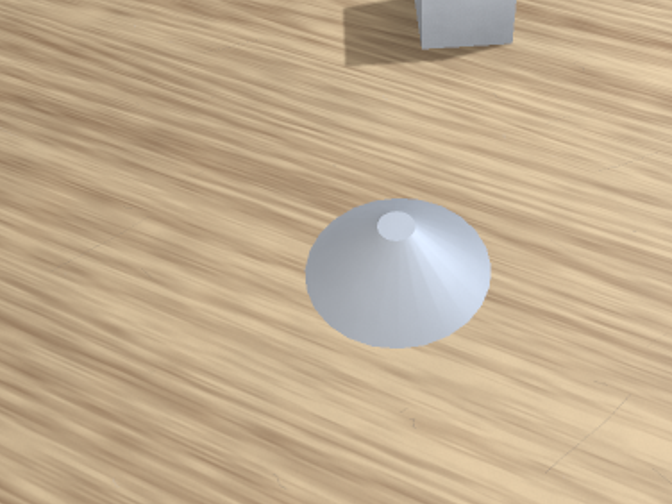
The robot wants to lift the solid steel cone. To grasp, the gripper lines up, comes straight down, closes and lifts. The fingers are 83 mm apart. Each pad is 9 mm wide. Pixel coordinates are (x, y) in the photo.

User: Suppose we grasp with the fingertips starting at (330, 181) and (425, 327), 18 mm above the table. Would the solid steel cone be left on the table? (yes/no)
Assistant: yes
